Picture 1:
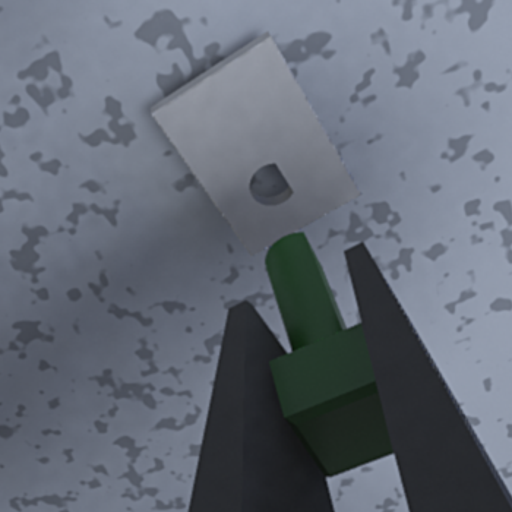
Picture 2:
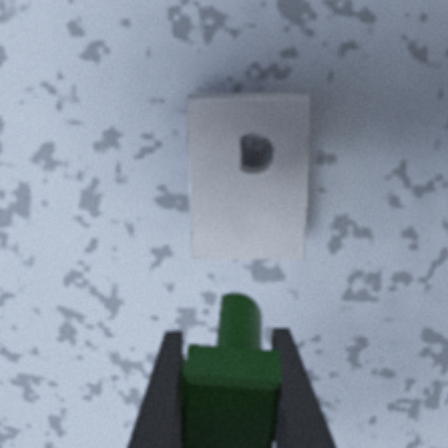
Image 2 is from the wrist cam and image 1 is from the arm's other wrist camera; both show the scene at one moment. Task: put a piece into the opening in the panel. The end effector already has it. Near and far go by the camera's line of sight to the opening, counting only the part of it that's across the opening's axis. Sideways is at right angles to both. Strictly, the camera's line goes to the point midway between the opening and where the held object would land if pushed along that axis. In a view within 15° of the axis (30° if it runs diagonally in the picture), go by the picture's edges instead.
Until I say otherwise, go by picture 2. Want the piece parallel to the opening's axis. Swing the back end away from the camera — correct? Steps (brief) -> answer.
Tip at (234, 316)
30 mm back along its center line: (230, 396)
If it were straight, that would be at (228, 414)
The difference has a component of 16.7 px towards the camera
At about 4.63 px/mm, that's 16.7 / 4.63 = 3.6 mm
Its back end leans asin(3.6 / 30) = 7° that way, so its tip points away from the camera
=> Yes
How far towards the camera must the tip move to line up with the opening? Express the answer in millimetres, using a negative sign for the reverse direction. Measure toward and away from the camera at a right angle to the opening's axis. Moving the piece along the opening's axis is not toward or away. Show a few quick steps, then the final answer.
Picture 2: tip at (234, 316), opening at (252, 153)
Picture 1: tip at (296, 258), opening at (272, 184)
Let g be the gap along the axis, d the offset away from picture 2's camera, and s the offset to the right in picture 2
s ≈ -1.6 mm
In picture 2 it looks 32.4 mm out along the axis: 0.35 g + 0.94 d + 0.01 s = 32.4
In picture 1 it looks 12.9 mm out along the axis: 0.46 g - 0.88 d + 0.12 s = 12.9
Solving: g = 55.1 mm, d = 14.0 mm
=> 14.0
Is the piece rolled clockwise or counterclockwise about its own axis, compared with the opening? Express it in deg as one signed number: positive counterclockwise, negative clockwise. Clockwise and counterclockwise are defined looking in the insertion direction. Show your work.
Across its tip, its midline runs from (213, 315) to (256, 318)
Matched to the opening, that would run from (213, 316) to (256, 316)
So it's rolled about 5° clockwise
=> -5
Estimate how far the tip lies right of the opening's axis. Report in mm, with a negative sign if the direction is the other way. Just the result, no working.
-1.6
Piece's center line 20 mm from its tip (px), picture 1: (326, 340)
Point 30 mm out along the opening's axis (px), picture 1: (295, 248)
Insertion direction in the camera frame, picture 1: [-0.03, -0.54, 0.84]
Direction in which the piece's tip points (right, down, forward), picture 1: [-0.08, -0.63, 0.77]
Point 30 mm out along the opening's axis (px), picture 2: (250, 202)
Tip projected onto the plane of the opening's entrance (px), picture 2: (243, 203)
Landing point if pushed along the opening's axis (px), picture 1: (253, 134)
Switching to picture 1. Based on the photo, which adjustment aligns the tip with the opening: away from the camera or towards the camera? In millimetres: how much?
14.0 mm away
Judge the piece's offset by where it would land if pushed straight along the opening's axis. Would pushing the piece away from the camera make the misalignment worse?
No
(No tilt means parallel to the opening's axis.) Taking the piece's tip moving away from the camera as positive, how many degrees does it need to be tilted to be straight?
7°
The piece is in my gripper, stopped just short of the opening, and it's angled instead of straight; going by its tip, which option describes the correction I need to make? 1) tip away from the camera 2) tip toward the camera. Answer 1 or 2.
1
